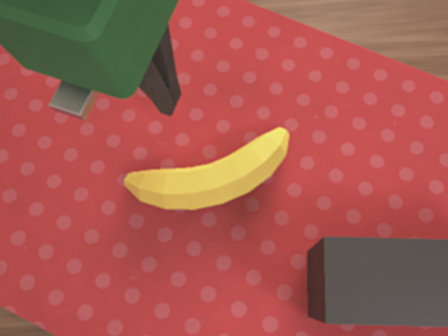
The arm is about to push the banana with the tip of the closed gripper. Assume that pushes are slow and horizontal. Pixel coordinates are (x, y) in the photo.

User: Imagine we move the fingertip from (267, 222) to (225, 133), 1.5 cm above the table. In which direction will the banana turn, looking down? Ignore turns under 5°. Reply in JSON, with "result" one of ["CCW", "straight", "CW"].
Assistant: {"result": "CCW"}
